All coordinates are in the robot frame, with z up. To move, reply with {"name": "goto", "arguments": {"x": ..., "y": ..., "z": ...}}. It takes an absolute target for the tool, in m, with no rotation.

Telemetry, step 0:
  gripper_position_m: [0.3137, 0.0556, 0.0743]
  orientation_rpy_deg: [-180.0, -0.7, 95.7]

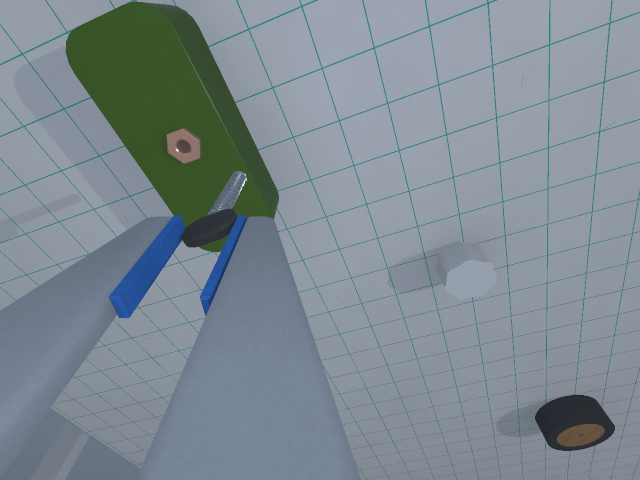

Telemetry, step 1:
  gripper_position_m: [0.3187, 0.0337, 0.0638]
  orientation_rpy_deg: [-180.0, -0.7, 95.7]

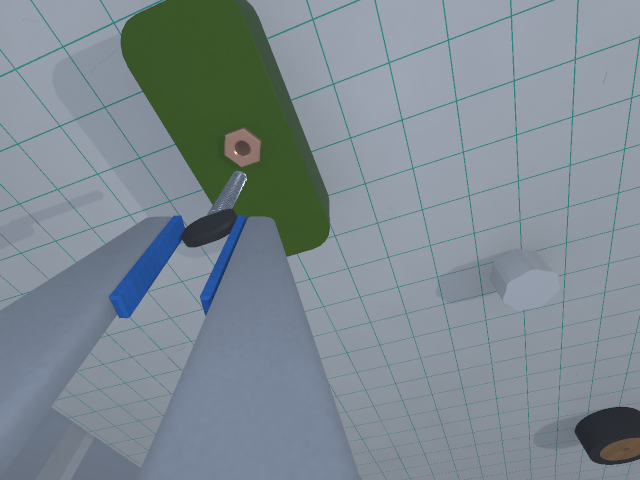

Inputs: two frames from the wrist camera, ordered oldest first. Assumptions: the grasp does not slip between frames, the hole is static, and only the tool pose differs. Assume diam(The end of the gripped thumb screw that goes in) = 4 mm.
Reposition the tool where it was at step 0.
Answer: {"name": "goto", "arguments": {"x": 0.3137, "y": 0.0556, "z": 0.0743}}
